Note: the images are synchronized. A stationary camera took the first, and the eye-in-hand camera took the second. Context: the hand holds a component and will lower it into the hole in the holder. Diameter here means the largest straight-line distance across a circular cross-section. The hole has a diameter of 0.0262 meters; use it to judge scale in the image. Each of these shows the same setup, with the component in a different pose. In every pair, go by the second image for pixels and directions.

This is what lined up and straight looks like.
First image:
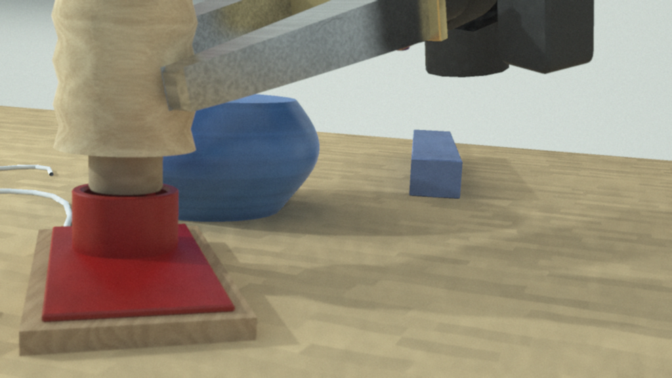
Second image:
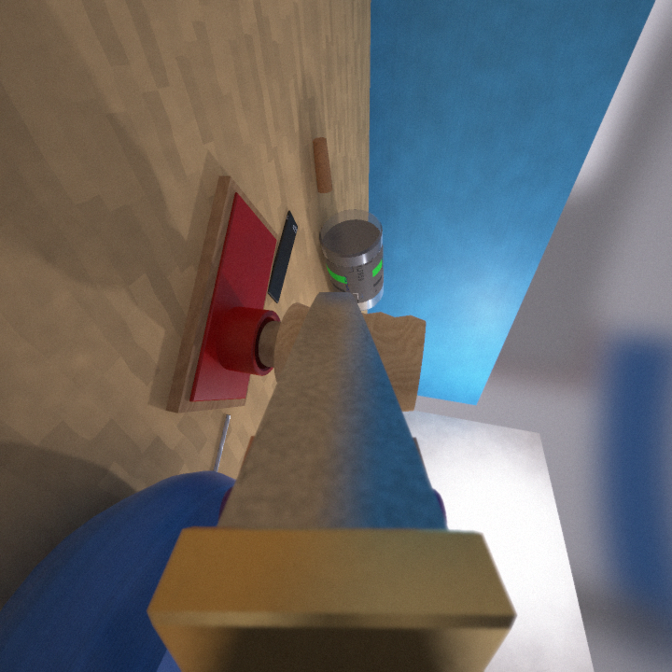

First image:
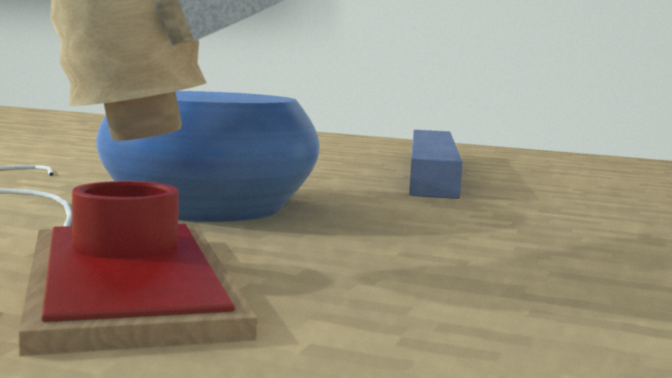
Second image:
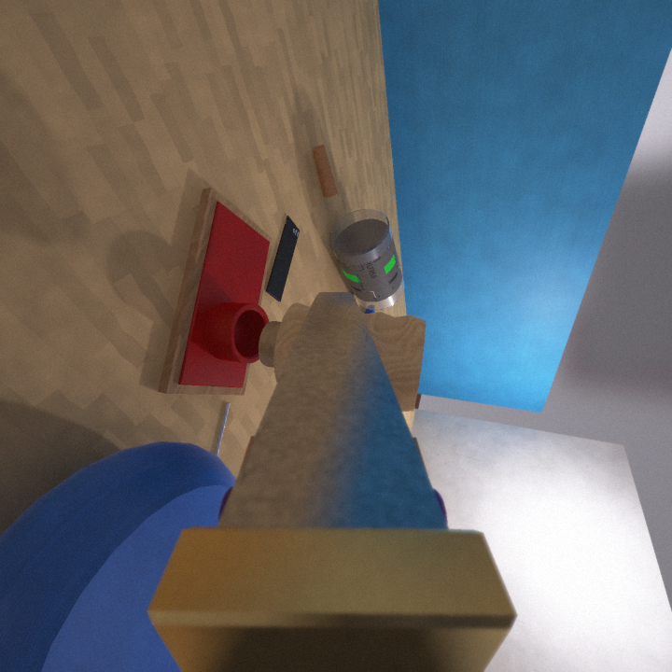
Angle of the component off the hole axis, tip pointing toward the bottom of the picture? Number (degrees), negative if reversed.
-2.2

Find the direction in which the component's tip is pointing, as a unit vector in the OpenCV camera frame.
[-0.96, -0.13, 0.23]

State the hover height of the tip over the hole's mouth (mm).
17.3 mm

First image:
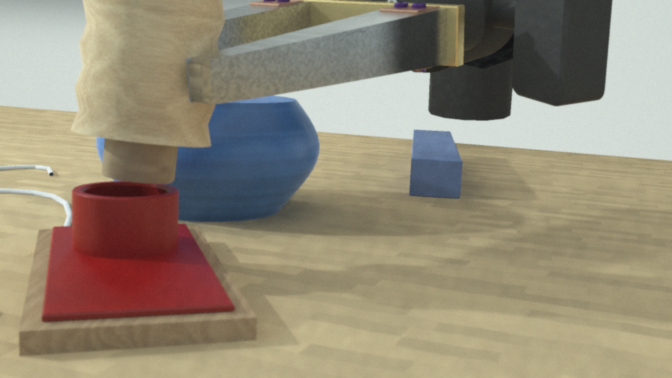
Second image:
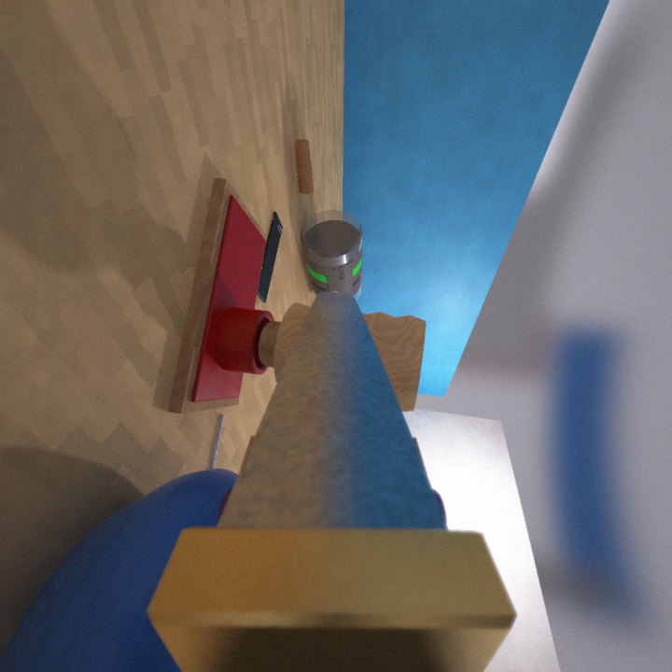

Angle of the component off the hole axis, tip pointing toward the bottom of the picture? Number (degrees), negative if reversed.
-1.2

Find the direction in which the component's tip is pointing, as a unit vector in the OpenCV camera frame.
[-0.96, -0.13, 0.23]

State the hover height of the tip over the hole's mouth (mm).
3.5 mm

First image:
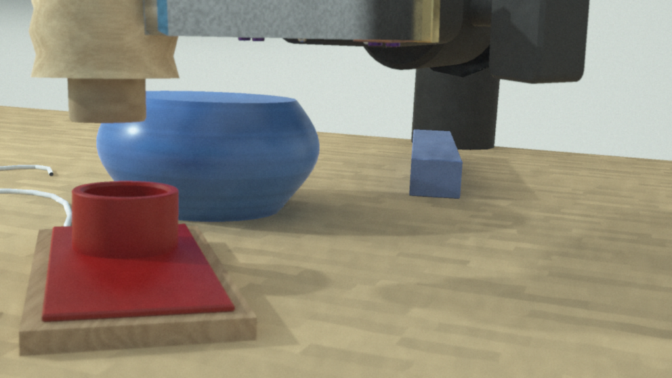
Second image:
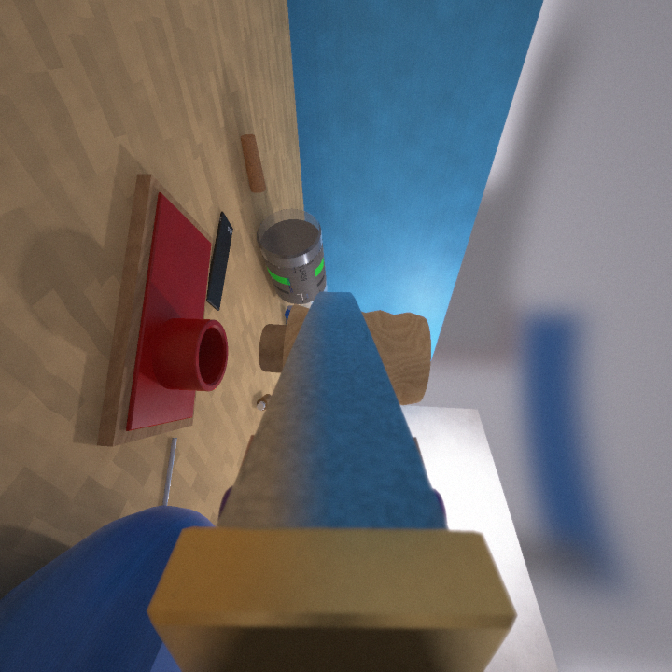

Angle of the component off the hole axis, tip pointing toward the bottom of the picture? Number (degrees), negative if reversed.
-1.9

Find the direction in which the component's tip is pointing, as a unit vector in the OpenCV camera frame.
[-1.00, -0.08, 0.04]

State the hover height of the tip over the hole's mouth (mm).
22.3 mm

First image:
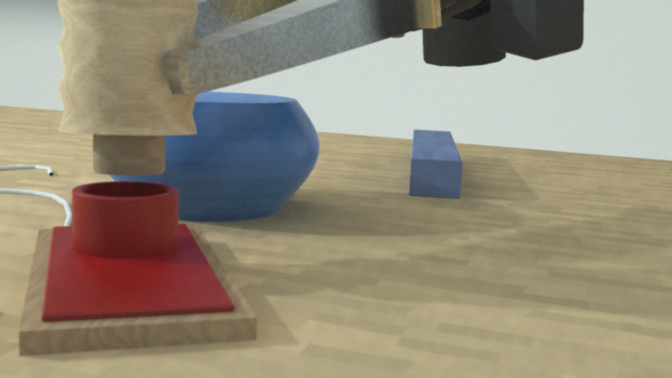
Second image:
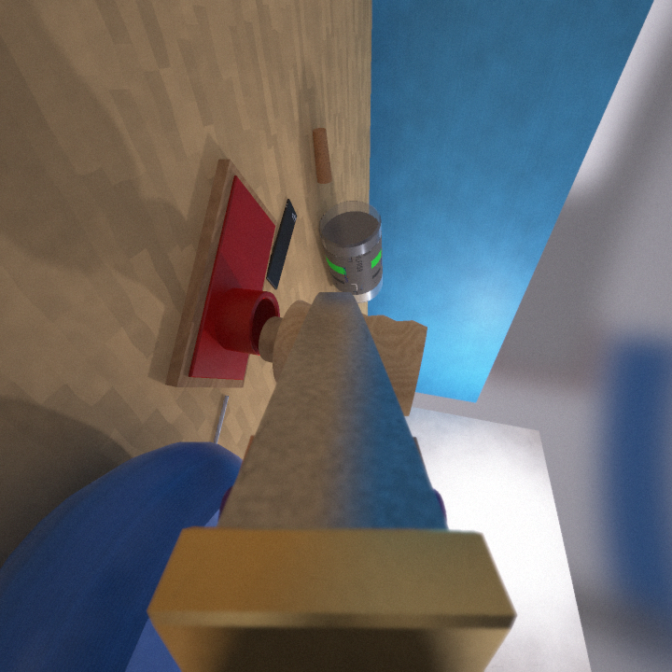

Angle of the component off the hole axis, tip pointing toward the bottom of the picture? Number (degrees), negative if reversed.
-3.5

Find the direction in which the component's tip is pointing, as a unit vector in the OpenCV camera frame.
[-0.95, -0.20, 0.25]

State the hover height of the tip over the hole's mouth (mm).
4.3 mm
